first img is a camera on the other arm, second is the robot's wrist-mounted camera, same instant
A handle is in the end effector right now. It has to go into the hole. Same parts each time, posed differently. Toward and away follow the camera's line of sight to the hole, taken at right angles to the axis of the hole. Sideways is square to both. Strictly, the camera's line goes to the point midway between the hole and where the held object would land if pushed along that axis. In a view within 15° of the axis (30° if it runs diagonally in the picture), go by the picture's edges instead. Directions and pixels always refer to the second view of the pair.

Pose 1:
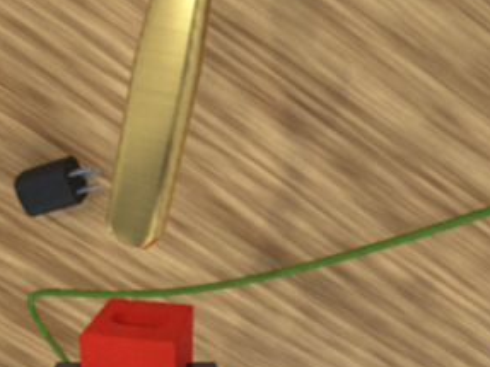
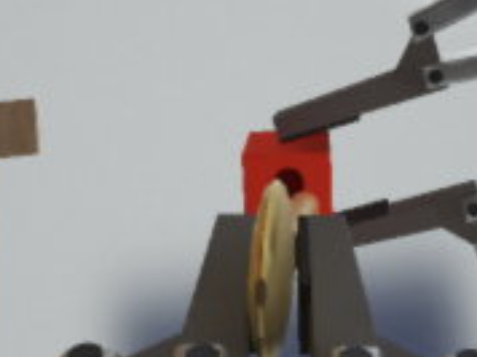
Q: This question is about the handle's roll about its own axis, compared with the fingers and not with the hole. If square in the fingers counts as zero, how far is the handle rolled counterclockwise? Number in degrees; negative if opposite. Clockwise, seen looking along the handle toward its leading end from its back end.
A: -1
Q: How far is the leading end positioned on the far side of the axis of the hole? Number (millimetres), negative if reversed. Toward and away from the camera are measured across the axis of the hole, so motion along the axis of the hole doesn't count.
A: +0.2
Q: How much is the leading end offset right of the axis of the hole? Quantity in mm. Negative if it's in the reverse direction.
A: +4.7
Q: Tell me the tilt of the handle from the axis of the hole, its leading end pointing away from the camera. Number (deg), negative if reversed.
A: +12
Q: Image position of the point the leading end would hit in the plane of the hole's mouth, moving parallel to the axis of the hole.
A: (304, 197)

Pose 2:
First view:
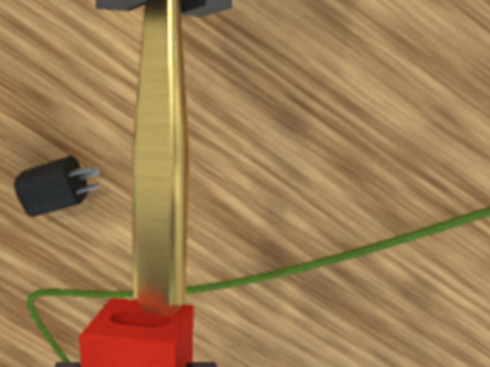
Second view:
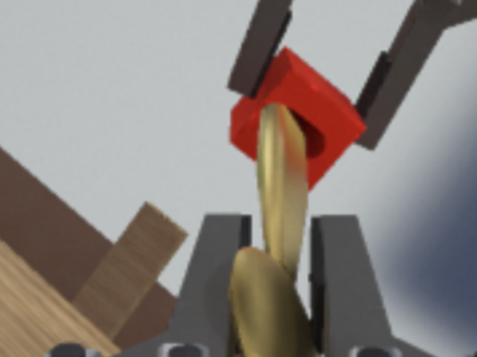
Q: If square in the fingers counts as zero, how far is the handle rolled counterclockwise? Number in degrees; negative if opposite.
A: +31
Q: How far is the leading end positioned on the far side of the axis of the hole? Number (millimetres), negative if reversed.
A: -4.2
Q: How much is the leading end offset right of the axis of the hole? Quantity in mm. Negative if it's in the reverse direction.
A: -3.3
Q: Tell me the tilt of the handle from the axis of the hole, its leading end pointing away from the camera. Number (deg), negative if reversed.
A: -3
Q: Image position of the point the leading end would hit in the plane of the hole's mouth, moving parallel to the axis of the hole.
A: (282, 121)

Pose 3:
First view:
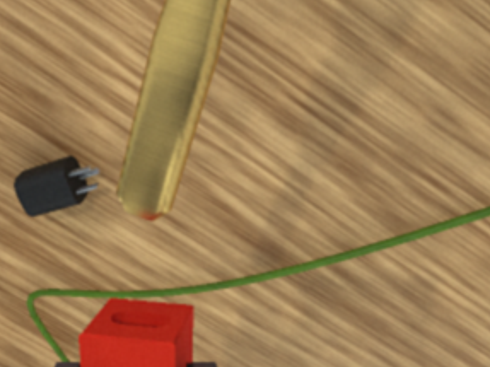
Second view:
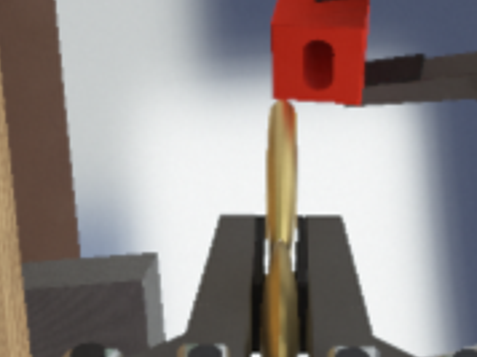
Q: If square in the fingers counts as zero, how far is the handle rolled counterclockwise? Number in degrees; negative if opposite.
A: 0
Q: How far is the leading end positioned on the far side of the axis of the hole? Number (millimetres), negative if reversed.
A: +2.3
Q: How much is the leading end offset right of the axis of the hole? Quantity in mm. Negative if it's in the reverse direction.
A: -6.5
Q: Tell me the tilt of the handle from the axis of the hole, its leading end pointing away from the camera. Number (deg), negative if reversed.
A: +19
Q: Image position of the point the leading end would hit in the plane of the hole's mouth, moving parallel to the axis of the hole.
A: (295, 67)

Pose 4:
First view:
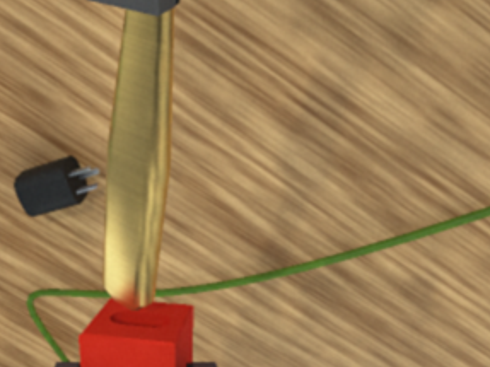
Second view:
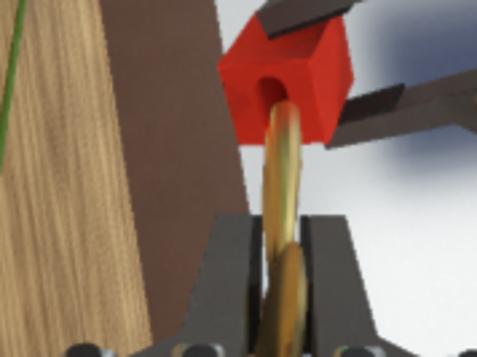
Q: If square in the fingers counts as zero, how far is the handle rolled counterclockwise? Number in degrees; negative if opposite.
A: -12
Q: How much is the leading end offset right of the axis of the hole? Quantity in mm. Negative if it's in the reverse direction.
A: +4.5
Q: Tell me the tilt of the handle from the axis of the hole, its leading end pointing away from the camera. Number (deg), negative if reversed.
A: +18
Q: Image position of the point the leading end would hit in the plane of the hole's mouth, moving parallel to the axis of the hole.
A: (288, 111)

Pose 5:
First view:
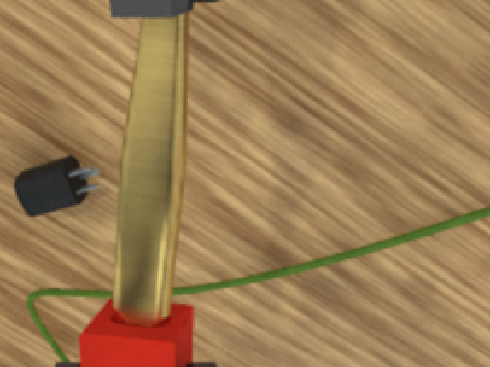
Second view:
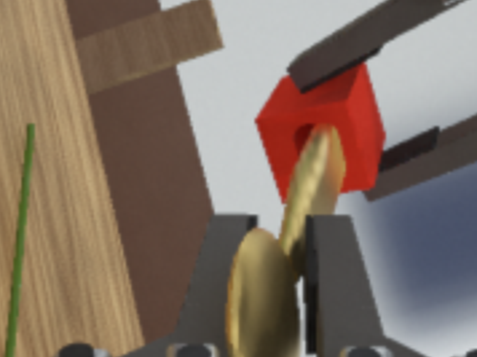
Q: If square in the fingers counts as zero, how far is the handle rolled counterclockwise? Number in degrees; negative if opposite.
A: +16
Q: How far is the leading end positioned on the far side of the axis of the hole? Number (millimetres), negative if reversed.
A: -4.0
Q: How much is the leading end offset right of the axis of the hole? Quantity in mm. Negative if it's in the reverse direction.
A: +3.2
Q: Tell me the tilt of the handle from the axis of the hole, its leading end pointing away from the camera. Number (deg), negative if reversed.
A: +9
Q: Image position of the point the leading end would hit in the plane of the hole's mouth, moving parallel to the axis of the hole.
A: (330, 145)
